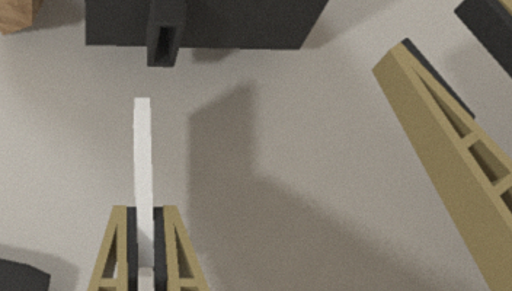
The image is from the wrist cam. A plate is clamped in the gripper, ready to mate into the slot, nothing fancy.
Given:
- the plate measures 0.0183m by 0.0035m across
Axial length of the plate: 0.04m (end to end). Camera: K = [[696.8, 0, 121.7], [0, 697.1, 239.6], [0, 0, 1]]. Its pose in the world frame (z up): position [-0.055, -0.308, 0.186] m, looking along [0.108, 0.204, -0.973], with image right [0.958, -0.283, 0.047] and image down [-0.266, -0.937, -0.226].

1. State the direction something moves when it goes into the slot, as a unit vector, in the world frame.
[0.28, 0.96, 0.00]
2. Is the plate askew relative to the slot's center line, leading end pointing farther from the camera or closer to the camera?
closer
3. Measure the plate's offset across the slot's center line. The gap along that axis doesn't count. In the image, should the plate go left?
No
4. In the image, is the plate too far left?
Yes
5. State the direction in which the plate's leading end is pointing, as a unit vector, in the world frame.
[0.26, 0.96, 0.05]
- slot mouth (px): (165, 47)
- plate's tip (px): (141, 111)
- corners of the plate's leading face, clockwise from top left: (134, 97), (149, 97), (147, 124), (133, 124)
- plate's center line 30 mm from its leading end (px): (144, 232)
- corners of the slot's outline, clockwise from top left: (160, 27), (177, 27), (168, 65), (153, 64)
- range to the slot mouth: 18.2 cm
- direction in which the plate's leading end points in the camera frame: [-0.02, -0.98, 0.18]
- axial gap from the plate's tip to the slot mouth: 18 mm
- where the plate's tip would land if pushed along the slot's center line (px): (140, 45)
